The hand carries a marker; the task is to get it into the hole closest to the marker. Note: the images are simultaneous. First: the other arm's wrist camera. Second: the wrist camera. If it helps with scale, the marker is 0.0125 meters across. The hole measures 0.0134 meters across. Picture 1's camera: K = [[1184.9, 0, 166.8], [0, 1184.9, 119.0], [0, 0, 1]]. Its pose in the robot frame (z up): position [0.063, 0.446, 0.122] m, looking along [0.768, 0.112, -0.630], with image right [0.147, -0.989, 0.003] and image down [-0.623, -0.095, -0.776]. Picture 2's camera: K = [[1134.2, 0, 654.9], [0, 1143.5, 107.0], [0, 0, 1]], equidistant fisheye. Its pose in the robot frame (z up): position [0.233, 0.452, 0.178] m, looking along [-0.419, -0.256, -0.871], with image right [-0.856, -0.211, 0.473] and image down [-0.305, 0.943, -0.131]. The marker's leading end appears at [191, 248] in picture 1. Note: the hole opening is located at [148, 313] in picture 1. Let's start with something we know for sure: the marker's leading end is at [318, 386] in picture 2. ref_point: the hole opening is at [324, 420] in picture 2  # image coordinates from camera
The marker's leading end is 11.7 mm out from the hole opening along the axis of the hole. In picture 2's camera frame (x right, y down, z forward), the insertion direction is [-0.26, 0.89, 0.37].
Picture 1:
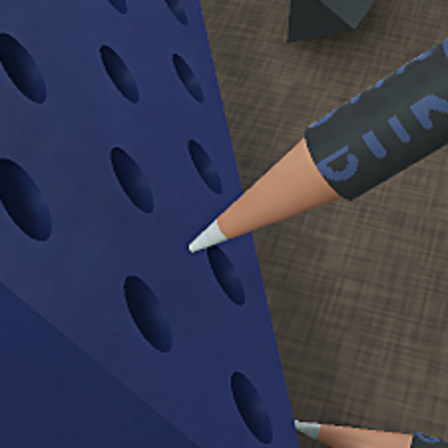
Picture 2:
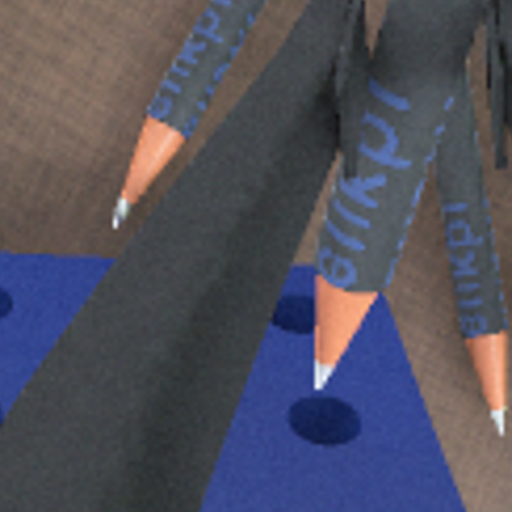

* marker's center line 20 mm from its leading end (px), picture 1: [294, 185]
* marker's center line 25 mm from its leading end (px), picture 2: [350, 274]
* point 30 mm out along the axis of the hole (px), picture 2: [344, 279]
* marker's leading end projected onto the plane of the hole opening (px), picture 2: [311, 438]
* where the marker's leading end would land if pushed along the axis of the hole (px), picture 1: [129, 282]

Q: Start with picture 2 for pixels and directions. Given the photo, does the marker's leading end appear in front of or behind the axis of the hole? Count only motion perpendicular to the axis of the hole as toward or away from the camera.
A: in front

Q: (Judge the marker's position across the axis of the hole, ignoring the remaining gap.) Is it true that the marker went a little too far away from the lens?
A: No

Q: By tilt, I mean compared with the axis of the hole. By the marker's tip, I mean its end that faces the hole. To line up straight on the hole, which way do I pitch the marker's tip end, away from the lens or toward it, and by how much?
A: Toward the lens, 6.0°

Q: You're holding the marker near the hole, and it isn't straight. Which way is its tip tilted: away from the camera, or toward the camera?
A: away

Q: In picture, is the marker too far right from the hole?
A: No

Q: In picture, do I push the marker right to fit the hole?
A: Yes

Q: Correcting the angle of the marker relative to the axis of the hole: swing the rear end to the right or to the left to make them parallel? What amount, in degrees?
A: 6.0 degrees left

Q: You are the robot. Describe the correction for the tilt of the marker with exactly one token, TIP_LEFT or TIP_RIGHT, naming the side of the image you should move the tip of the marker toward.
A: TIP_RIGHT
